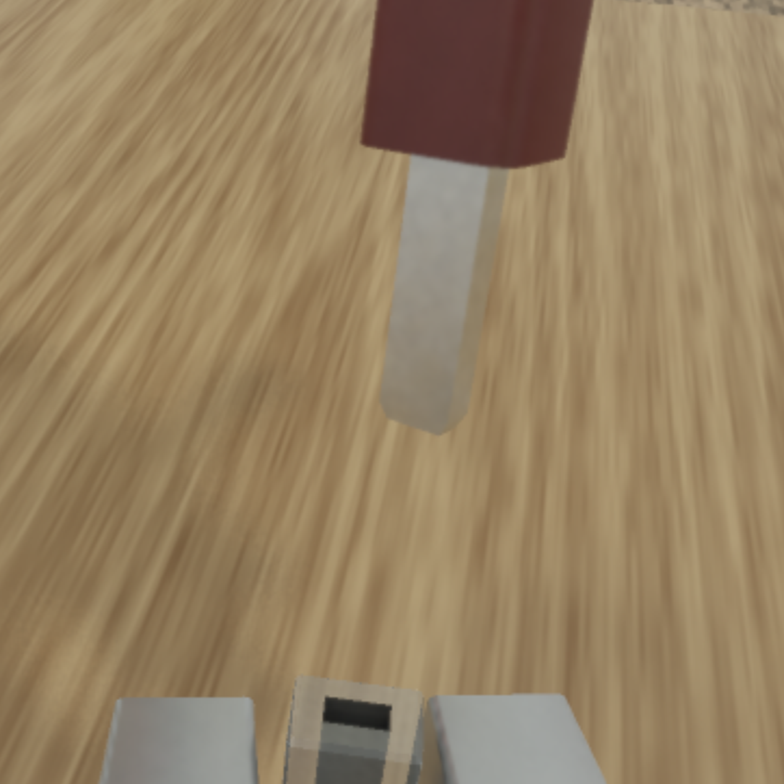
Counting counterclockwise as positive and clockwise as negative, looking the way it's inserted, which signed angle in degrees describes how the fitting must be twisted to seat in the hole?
32.0°

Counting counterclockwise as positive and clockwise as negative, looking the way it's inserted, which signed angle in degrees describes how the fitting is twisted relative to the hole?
-32.0°

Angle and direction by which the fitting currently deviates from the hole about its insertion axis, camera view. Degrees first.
32.0° clockwise

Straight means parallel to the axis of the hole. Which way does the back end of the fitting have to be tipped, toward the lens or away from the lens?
Toward the lens

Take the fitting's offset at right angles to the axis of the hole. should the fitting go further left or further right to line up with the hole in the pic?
further left

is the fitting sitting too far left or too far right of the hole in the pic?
too far right
